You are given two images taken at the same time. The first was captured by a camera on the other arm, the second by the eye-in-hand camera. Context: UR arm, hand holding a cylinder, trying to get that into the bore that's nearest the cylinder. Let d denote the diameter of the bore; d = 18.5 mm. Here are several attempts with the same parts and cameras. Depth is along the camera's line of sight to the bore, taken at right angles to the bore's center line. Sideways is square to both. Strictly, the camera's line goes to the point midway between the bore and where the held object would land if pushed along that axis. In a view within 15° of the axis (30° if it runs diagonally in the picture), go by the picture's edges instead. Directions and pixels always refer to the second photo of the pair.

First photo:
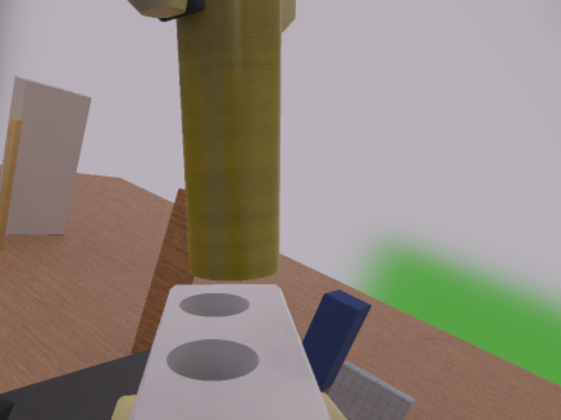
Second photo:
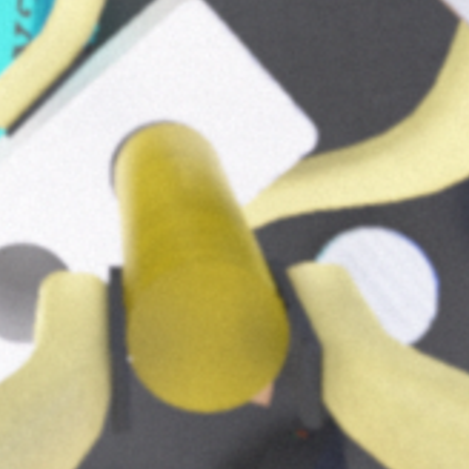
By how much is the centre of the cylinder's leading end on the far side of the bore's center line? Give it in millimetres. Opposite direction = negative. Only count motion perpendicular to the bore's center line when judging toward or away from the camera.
-5.0
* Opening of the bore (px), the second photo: (163, 173)
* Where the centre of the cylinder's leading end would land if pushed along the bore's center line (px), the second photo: (161, 143)

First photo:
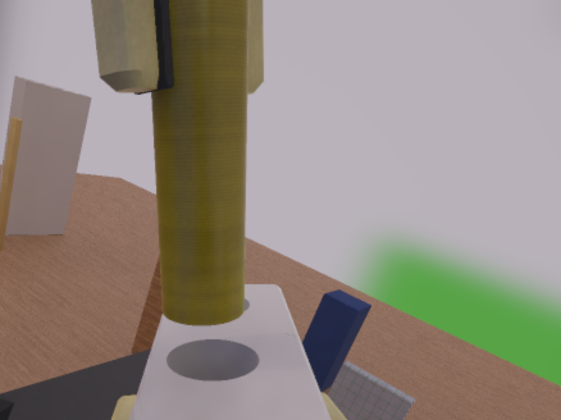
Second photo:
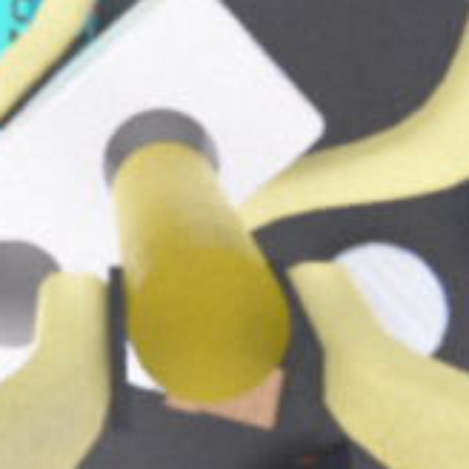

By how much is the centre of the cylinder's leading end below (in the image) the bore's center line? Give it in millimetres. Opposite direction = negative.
2.3
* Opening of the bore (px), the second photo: (160, 165)
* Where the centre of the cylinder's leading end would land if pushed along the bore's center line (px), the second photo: (161, 179)

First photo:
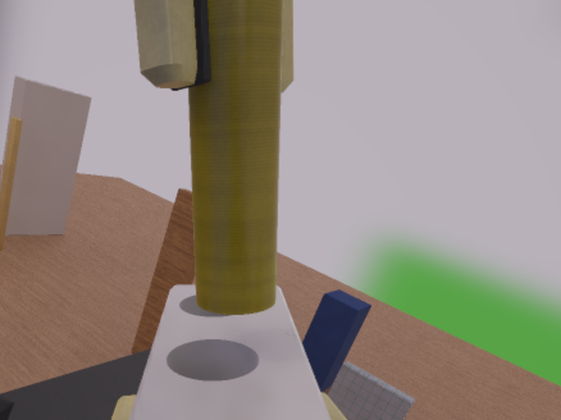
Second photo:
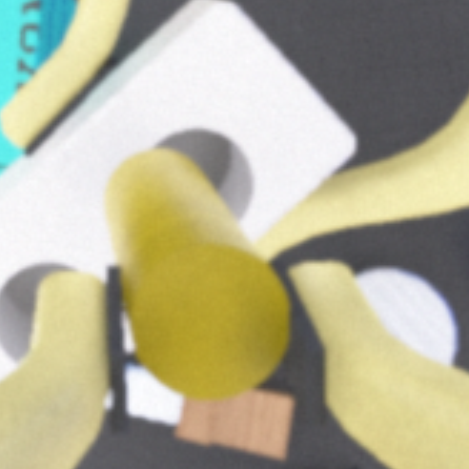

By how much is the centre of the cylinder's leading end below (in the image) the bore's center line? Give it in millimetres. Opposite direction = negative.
0.2
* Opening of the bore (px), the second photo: (196, 185)
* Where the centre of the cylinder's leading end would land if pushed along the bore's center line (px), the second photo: (151, 186)

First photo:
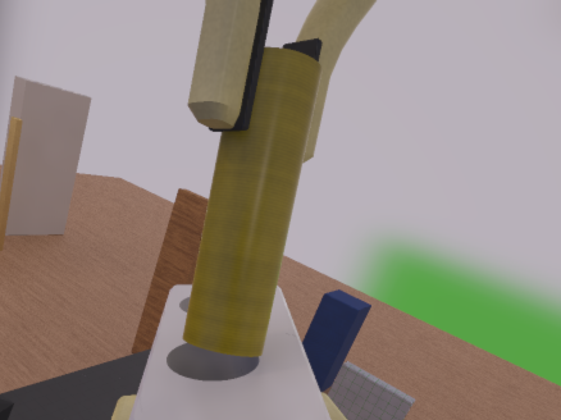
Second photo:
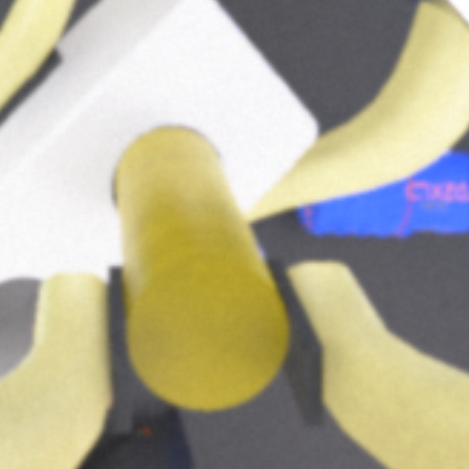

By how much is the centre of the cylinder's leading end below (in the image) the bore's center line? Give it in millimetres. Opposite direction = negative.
-1.6
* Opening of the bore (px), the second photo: (169, 183)
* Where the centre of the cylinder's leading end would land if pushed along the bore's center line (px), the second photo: (162, 174)

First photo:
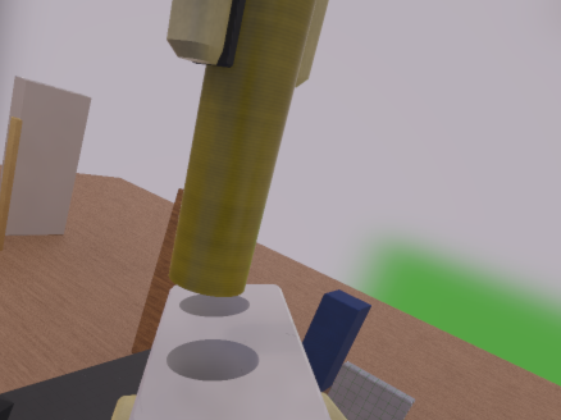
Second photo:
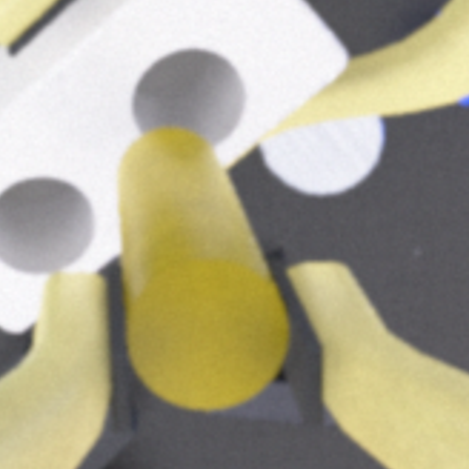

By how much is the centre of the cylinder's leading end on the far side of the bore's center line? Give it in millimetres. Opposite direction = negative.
3.7
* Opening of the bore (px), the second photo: (189, 102)
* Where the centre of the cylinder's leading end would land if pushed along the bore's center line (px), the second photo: (154, 140)
